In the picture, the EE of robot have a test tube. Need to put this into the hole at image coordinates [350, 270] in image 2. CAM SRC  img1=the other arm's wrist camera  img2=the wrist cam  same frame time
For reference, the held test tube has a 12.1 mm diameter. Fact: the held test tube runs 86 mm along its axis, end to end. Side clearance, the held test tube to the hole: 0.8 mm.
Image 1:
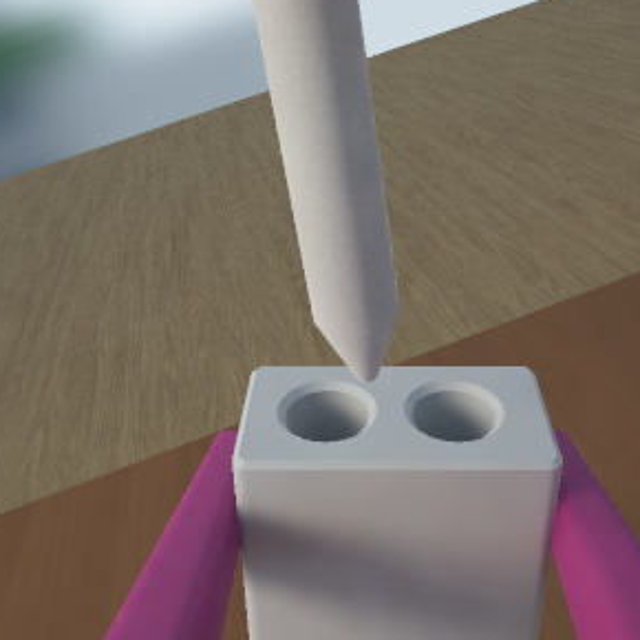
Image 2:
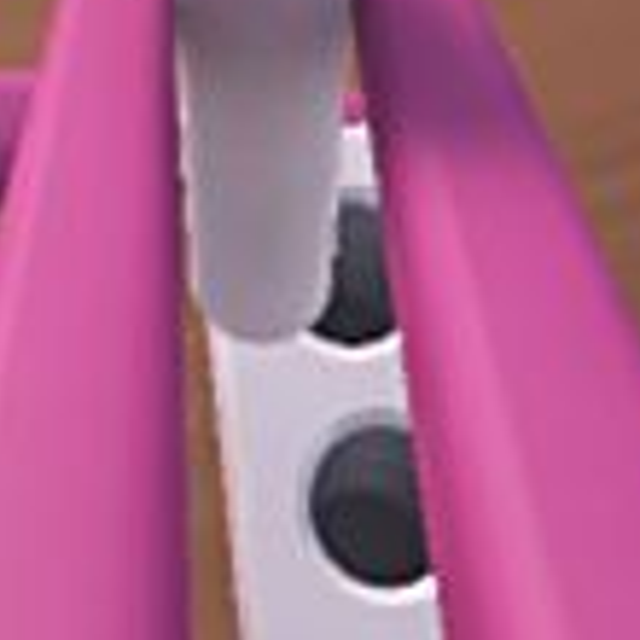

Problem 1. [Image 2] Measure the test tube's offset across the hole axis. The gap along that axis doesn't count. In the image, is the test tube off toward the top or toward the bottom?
Bottom

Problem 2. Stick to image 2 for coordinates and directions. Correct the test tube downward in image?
No

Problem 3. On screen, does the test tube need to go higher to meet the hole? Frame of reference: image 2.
Yes

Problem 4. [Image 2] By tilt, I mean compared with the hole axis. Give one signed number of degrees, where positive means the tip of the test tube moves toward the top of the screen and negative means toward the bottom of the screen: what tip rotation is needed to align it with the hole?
8

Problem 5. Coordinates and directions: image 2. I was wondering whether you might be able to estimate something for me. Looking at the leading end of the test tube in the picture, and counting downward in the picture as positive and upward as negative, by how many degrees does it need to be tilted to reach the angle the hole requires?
-8°

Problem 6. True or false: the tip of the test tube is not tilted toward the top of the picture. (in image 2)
True

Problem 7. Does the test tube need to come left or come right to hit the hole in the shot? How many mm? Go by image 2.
Right, 9.1 mm

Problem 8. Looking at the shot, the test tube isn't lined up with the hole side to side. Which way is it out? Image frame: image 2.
Left

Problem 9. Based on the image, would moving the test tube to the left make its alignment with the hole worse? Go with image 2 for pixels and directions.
Yes
